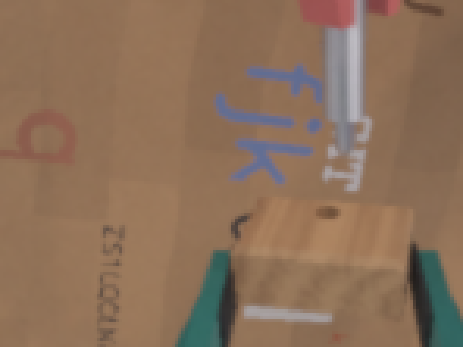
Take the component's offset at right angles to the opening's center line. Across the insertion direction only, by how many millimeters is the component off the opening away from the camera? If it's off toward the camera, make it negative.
-3.9 mm

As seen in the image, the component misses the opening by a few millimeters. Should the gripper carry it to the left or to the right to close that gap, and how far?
To the left, 3.9 mm

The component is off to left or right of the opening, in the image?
Right
